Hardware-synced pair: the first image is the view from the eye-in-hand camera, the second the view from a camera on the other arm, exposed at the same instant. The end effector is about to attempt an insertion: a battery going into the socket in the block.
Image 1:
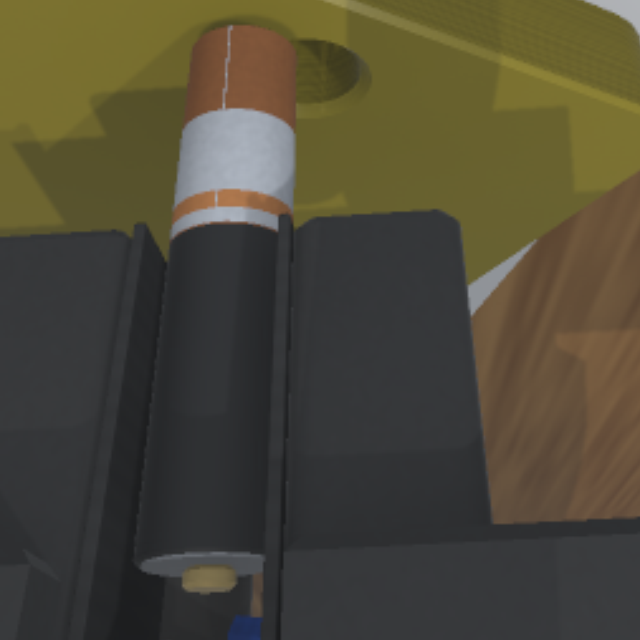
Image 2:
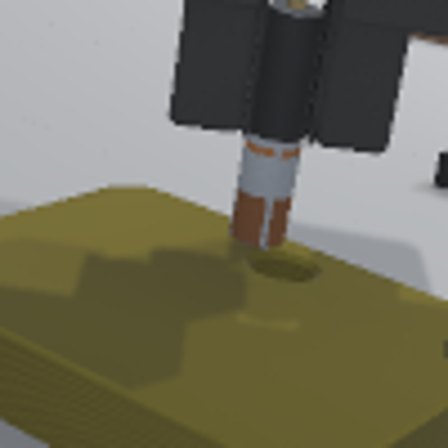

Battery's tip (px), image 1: [244, 54]
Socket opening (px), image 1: [305, 80]
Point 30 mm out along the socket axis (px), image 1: [299, 361]
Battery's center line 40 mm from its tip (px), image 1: [214, 502]
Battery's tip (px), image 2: [256, 236]
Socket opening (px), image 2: [283, 265]
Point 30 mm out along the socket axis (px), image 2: [311, 107]
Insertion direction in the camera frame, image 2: [-0.13, 0.93, 0.35]
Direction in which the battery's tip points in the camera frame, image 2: [-0.13, 0.91, 0.39]
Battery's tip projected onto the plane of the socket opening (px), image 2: [254, 246]
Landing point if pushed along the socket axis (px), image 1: [245, 39]

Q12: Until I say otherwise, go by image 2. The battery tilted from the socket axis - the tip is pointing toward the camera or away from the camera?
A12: Away

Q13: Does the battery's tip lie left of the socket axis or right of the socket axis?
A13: Left

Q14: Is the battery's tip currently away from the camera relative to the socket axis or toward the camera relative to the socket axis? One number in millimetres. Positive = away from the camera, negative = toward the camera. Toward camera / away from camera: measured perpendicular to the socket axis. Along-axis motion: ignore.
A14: 7

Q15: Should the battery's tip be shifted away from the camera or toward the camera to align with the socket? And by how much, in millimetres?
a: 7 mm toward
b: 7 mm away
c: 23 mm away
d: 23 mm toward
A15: a

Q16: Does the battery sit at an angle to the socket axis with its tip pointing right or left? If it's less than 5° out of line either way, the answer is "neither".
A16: neither

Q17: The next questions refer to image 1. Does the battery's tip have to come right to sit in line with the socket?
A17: Yes

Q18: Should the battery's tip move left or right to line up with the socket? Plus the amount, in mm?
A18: Right, 6 mm
